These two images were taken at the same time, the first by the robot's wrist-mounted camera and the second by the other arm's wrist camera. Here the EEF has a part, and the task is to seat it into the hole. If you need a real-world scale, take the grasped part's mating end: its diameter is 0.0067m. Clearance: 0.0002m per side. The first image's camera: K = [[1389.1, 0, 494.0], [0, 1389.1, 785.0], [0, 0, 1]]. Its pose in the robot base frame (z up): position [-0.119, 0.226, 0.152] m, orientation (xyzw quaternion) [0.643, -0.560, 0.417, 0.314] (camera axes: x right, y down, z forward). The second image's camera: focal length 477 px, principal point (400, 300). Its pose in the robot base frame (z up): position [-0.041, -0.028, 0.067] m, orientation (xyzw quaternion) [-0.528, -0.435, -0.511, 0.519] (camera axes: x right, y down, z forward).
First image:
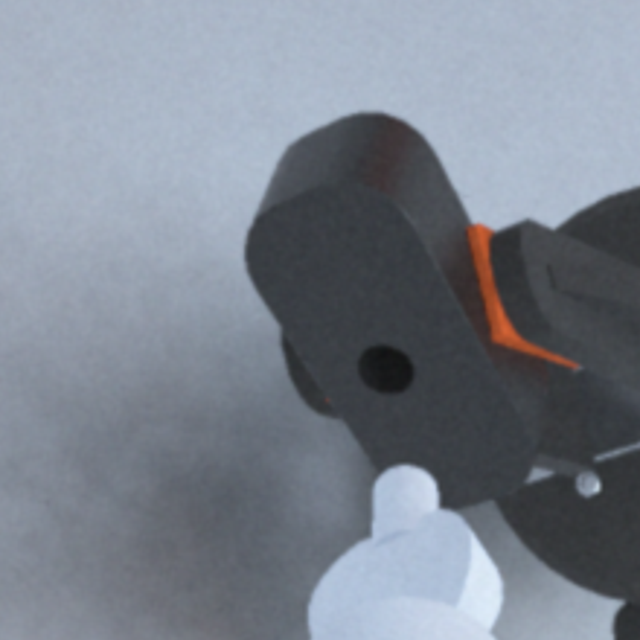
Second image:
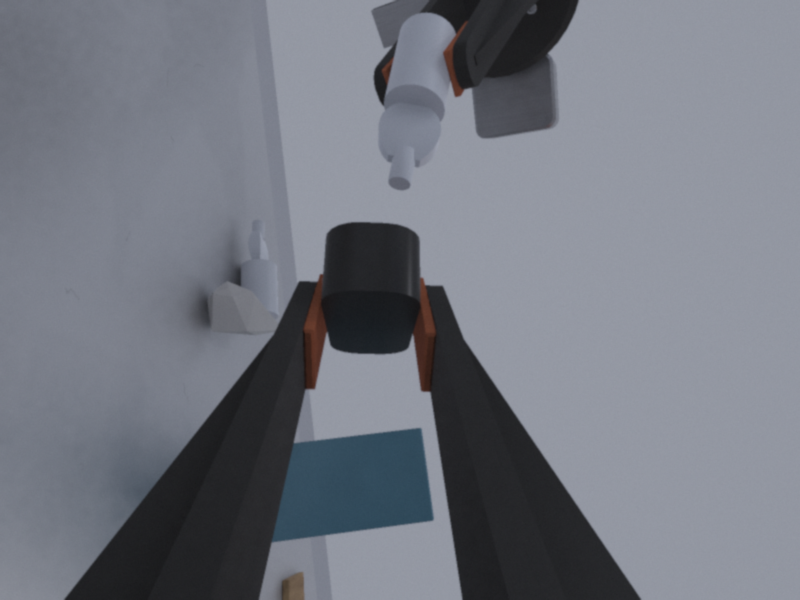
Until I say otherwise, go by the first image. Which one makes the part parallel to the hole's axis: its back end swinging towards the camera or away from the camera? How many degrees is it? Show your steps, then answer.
If it were straight, the part would be seen about 41° from end-on
It's seen about 37° from end-on
Its back end leans 41 - 37 = 4° towards the camera, so its tip points away from the camera
Final answer: away, 4 degrees
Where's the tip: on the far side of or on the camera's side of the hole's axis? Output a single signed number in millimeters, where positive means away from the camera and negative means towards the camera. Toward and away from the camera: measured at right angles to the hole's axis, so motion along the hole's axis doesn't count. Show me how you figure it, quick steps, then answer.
The first image: tip at (405, 490), hole at (385, 370)
The second image: tip at (399, 183), hole at (365, 268)
Let g be the gap along the axis, d the offset away from the first image's camera, and s the offset to the right in the first image
s ≈ 5.6 mm
In the first image it looks 11.1 mm out along the axis: 0.6 g + 0.8 d - 0.02 s = 11.1
In the second image it looks 24.3 mm out along the axis: 0.9 g + 0.32 d + 0.3 s = 24.3
Solving: g = 27.5 mm, d = -6.6 mm
Final answer: -6.6
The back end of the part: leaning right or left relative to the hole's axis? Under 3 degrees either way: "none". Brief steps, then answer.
Tip at (405, 490)
20 mm back along its center line: (404, 619)
If it were straight, that would be at (373, 624)
The difference has a component of 29.0 px right
At about 10.41 px/mm, that's 29.0 / 10.41 = 2.8 mm
Its back end leans asin(2.8 / 20) = 8° that way, so its tip points left
Final answer: right
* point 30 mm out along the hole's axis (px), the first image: (339, 535)
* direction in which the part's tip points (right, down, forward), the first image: [-0.04, -0.76, 0.65]
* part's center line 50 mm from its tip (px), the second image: (425, 53)
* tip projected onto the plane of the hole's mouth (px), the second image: (398, 272)
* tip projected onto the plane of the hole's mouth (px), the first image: (442, 338)
